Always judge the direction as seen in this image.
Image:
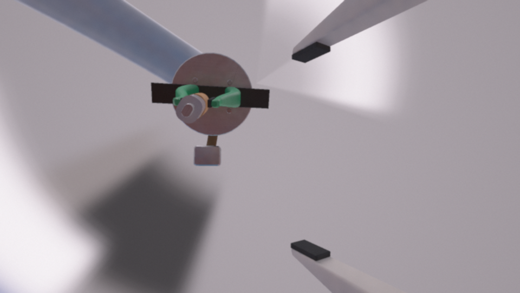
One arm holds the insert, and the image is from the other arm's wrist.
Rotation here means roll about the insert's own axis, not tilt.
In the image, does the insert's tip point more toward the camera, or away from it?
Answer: Toward
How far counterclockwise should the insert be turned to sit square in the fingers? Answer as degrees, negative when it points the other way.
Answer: 31
